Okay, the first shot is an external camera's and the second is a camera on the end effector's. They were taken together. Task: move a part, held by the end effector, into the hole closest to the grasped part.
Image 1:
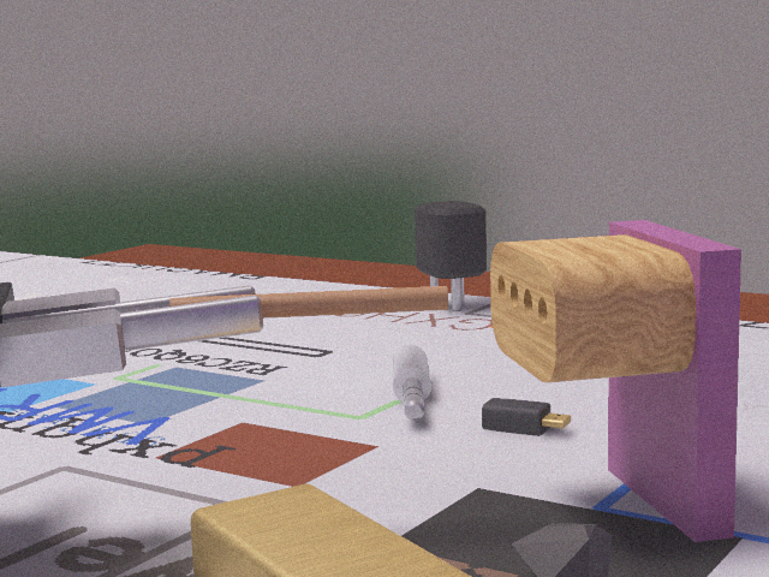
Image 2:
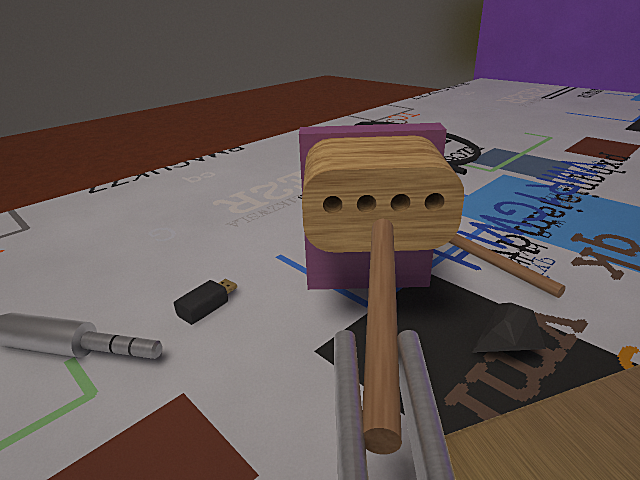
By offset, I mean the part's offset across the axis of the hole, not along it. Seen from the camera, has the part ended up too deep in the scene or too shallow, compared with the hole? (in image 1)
Too shallow

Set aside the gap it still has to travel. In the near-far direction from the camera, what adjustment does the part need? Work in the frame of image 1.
Move it farther from the camera.

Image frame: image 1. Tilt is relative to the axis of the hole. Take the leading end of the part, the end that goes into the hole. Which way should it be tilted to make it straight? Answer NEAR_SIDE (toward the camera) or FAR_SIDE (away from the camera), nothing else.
FAR_SIDE

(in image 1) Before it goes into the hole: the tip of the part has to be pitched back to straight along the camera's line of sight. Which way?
Away from the lens
